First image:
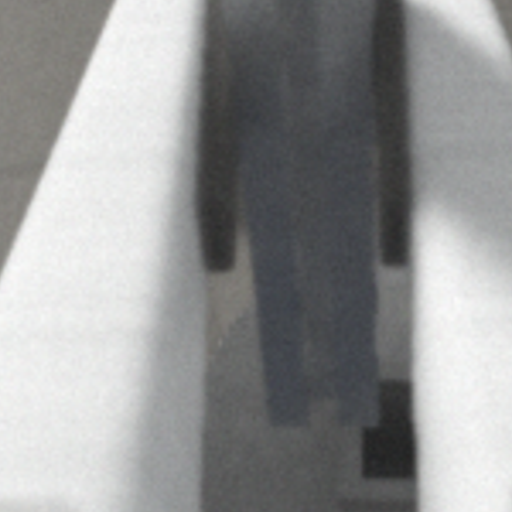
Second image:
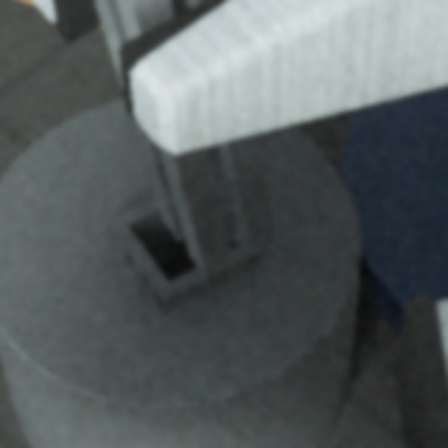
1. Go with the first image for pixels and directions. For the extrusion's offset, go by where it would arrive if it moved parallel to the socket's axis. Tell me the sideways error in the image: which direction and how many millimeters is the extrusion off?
Left, 8.7 mm

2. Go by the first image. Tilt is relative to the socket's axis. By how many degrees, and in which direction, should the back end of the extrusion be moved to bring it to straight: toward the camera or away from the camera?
8°, toward the camera
